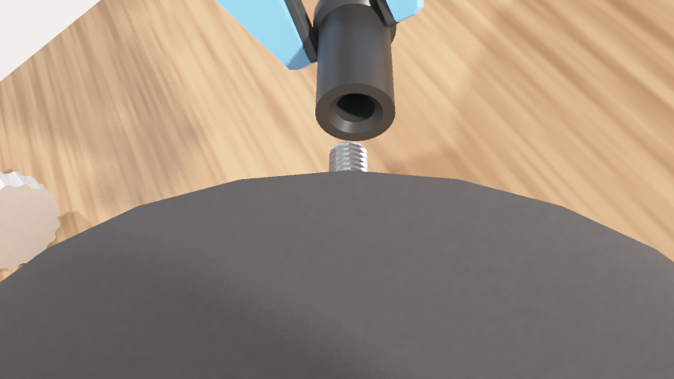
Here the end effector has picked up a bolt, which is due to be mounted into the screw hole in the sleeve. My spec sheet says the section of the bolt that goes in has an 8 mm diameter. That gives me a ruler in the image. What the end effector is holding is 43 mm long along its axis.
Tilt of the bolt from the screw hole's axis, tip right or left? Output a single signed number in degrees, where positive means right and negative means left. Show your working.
Tip at (348, 153)
10 mm back along its center line: (348, 192)
If it were straight, that would be at (348, 192)
The difference has a component of 0.0 px right
At about 5.2 px/mm, that's 0.0 / 5.2 = 0.0 mm
Its back end leans asin(0.0 / 10) = 0° that way
=> 0
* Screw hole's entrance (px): (355, 113)
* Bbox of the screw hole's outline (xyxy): [335, 99, 375, 127]
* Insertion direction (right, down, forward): [0.01, -0.77, 0.63]
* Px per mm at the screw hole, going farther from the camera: 3.4
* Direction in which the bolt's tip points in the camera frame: [0.01, -0.77, 0.63]
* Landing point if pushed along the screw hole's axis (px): (348, 115)
